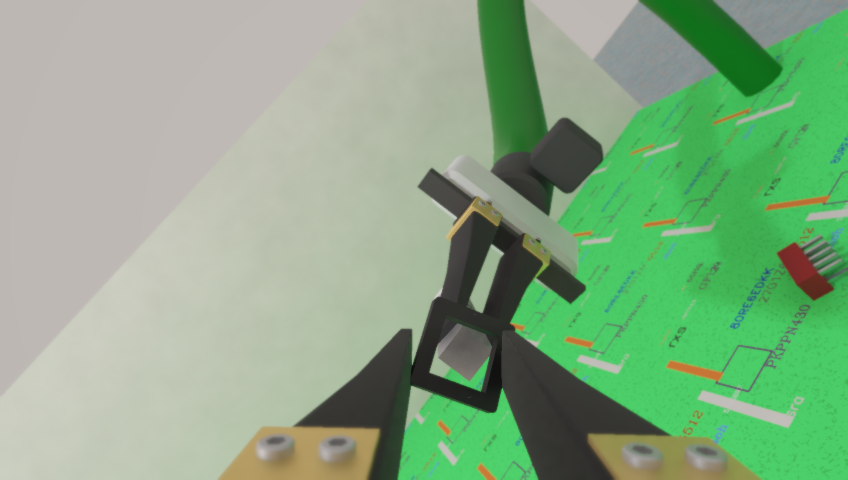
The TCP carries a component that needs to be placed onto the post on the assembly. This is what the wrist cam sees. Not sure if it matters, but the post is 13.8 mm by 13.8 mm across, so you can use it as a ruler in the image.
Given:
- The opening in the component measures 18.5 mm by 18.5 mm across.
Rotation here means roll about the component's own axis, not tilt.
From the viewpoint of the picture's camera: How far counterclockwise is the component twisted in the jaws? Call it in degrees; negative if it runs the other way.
-16
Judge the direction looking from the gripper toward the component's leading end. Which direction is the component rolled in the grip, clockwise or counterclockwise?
clockwise
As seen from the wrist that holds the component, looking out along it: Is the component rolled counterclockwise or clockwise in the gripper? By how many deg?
clockwise, 16 degrees
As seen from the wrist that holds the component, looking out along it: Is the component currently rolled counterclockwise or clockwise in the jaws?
clockwise
